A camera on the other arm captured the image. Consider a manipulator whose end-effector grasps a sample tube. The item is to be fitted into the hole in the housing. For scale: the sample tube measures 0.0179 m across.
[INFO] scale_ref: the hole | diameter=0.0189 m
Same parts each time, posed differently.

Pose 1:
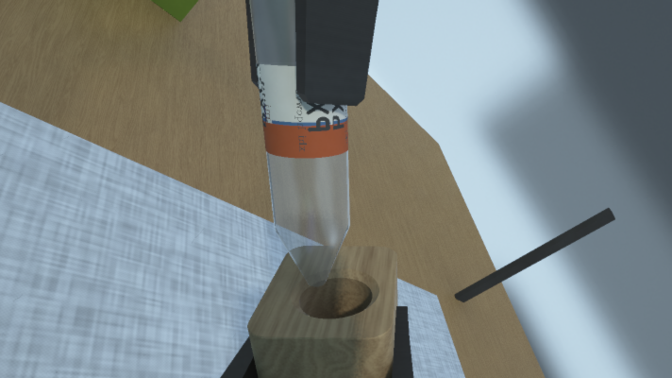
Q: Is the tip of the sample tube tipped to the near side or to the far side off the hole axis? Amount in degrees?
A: Near side, 2.1 deg
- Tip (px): (316, 282)

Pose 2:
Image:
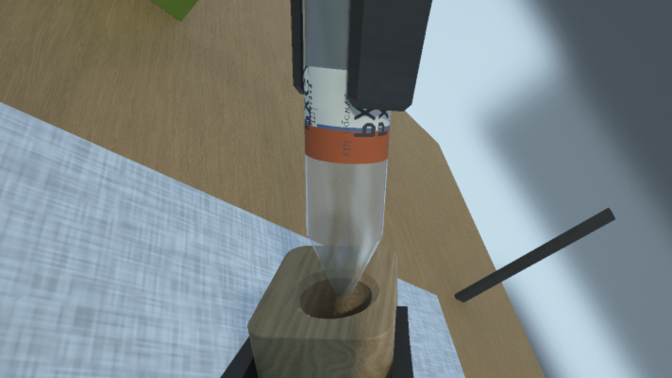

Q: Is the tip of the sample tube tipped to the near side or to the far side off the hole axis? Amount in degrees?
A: Near side, 3.1 deg
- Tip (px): (343, 290)

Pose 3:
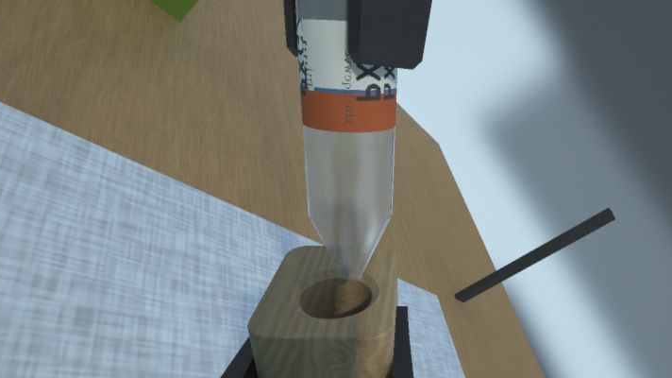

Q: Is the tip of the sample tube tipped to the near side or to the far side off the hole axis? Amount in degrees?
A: Near side, 1.3 deg
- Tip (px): (351, 276)

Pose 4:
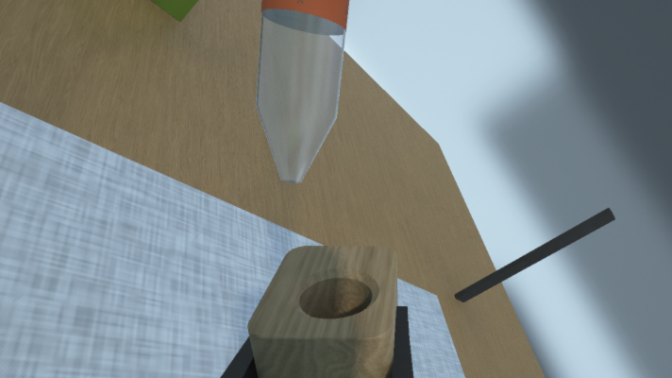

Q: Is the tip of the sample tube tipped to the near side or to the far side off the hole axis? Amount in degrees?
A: Near side, 11.6 deg
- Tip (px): (291, 181)

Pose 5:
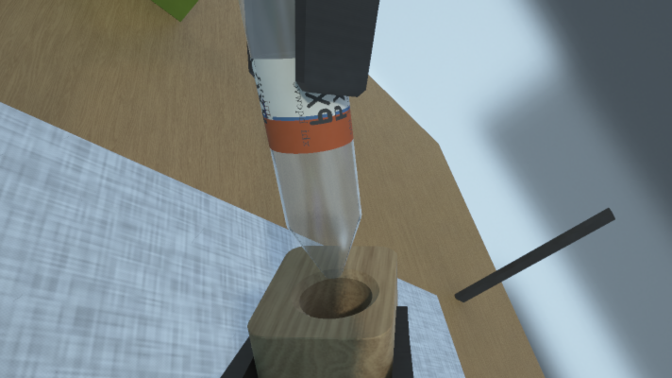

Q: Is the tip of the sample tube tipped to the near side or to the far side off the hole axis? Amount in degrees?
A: Far side, 0.9 deg
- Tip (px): (333, 274)

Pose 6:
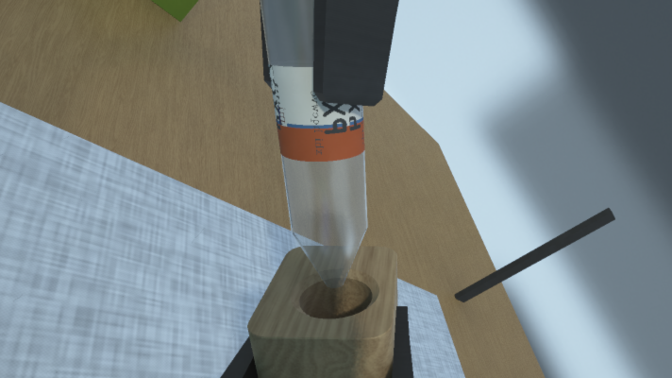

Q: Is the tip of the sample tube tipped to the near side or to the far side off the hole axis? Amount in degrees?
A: 0.0 deg
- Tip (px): (335, 283)

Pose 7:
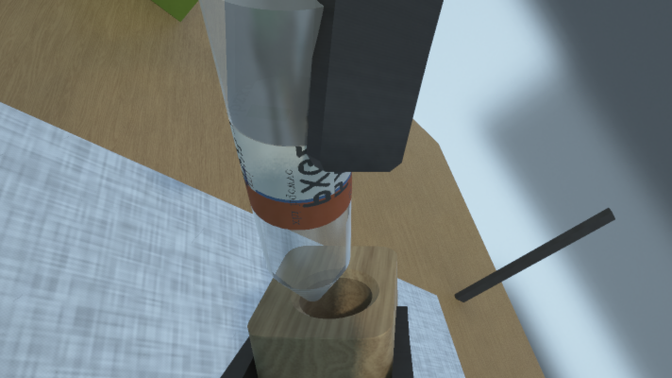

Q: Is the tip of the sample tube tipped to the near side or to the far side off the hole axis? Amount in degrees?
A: Far side, 24.0 deg
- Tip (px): (313, 293)

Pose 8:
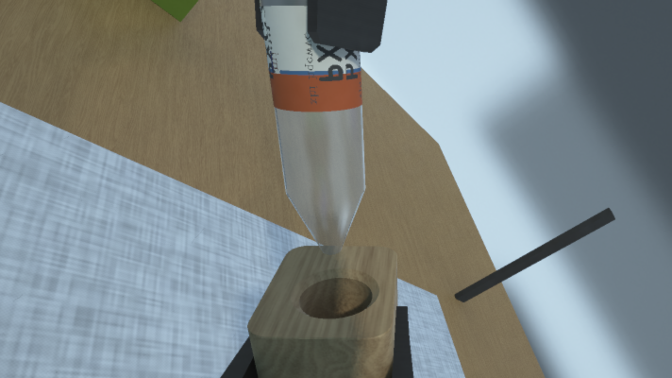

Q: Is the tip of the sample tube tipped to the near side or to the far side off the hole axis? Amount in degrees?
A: 0.0 deg
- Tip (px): (331, 250)
